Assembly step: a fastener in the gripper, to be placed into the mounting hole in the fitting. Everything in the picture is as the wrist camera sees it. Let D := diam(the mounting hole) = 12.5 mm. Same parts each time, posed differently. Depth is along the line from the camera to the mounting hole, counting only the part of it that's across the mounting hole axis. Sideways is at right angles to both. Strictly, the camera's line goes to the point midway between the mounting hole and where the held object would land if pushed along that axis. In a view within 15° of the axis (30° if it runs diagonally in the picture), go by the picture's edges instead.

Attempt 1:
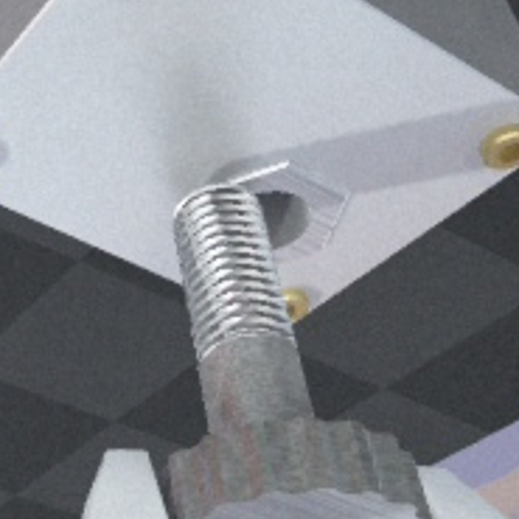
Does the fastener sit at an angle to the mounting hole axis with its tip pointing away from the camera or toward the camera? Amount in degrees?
Away, 1.3 deg
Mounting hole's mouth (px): (264, 223)
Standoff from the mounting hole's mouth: 2 mm

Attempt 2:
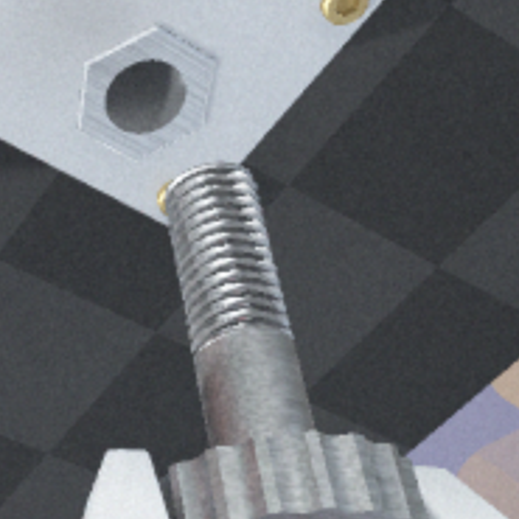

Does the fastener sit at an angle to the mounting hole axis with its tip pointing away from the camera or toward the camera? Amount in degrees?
Toward, 15.7 deg
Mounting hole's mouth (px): (145, 97)
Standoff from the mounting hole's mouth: 29 mm

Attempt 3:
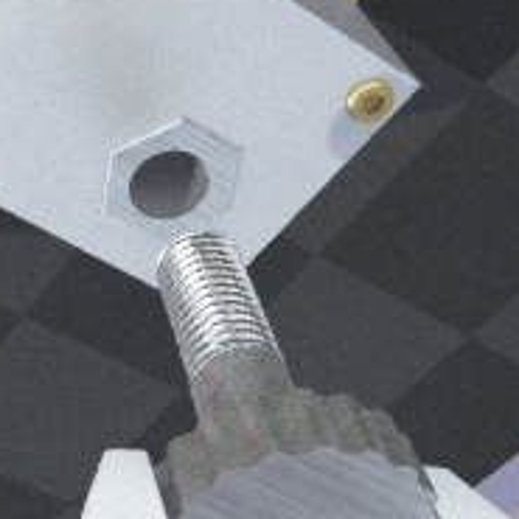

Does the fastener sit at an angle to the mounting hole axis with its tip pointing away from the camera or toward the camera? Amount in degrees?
0.0 deg
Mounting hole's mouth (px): (169, 185)
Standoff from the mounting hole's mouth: 21 mm
